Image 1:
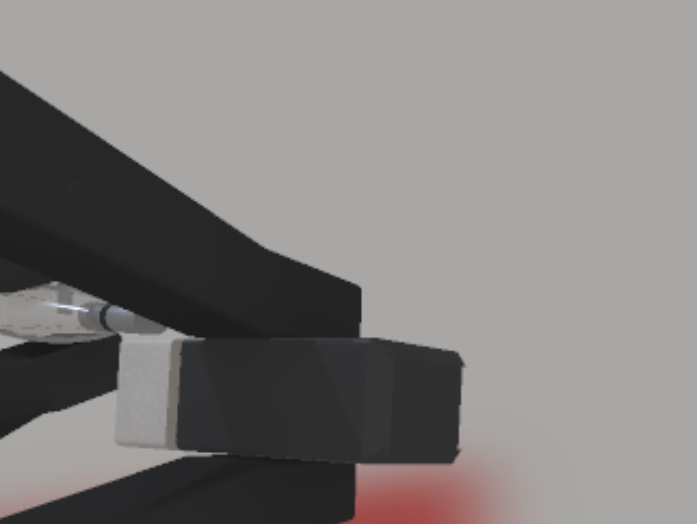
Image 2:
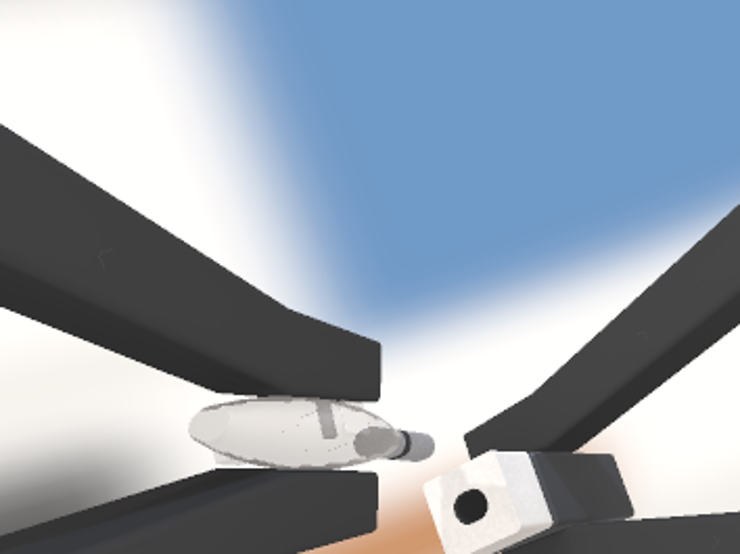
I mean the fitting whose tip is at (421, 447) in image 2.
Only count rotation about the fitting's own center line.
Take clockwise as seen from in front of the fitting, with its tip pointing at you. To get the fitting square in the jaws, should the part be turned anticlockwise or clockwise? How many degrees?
20 degrees anticlockwise
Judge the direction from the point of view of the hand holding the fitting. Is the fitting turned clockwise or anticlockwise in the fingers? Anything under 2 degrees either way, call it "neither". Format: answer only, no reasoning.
Anticlockwise
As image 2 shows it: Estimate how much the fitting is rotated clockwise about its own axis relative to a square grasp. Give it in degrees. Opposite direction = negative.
-20
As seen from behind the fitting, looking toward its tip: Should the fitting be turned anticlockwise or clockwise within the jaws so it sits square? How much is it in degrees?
20 degrees clockwise
